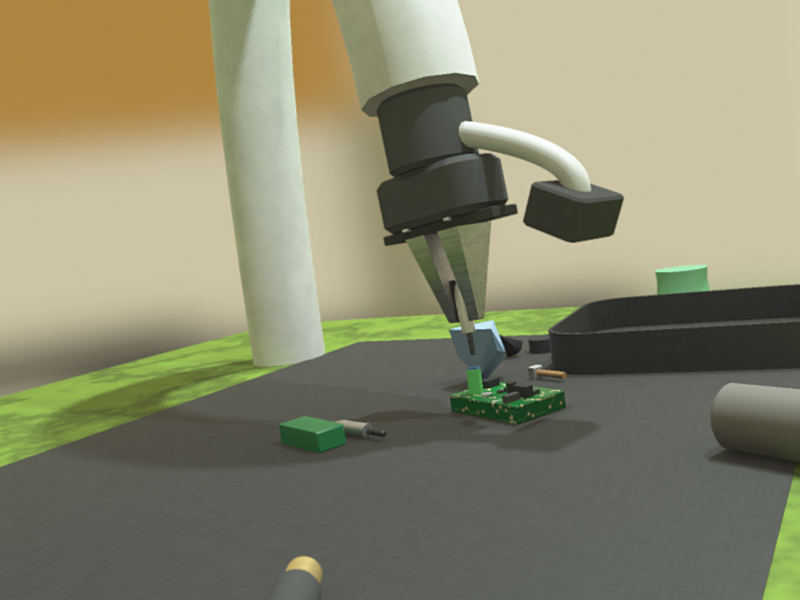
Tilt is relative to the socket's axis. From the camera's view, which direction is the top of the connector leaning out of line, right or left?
Left

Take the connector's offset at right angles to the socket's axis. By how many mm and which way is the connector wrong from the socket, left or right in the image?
1 mm right

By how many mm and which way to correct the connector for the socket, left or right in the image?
1 mm left

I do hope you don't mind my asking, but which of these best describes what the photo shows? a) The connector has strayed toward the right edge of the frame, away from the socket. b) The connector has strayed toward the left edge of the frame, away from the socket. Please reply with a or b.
a
